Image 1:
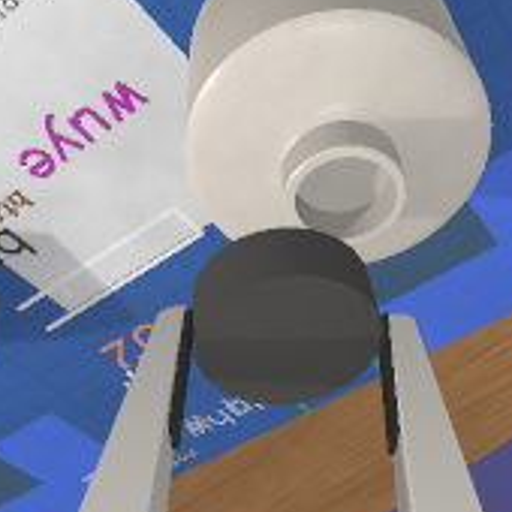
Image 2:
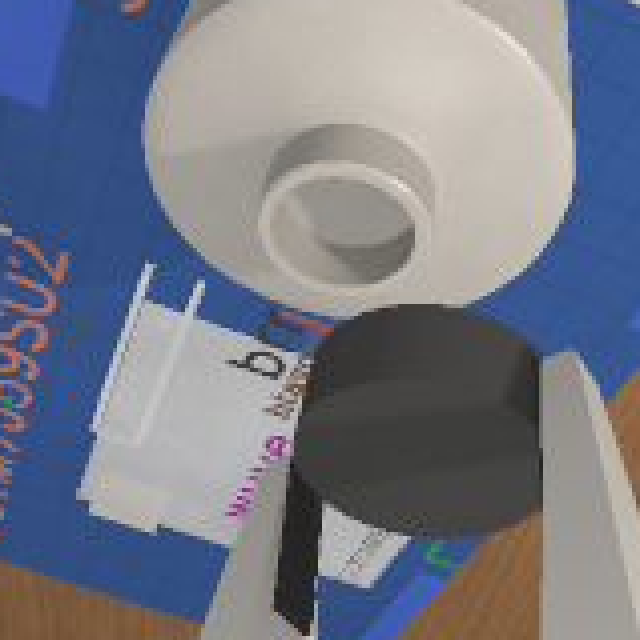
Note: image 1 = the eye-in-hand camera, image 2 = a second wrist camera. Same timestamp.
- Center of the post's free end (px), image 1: (346, 199)
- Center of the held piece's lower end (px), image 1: (281, 295)
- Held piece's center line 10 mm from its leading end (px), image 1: (286, 331)
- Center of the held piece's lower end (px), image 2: (434, 390)
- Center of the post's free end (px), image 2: (342, 234)
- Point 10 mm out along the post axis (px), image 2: (334, 273)
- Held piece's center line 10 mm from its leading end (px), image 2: (426, 445)
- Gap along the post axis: 38.0 mm
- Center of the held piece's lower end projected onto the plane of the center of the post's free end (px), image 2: (449, 220)
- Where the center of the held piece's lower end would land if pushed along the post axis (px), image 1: (272, 183)
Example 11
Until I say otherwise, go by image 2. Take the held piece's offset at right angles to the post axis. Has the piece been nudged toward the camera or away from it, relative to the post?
Toward it
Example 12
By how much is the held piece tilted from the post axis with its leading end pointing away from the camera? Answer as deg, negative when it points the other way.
-2
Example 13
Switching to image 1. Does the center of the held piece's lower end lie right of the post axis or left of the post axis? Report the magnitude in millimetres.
16.9 mm left
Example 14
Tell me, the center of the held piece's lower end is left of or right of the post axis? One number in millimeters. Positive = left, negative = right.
16.9
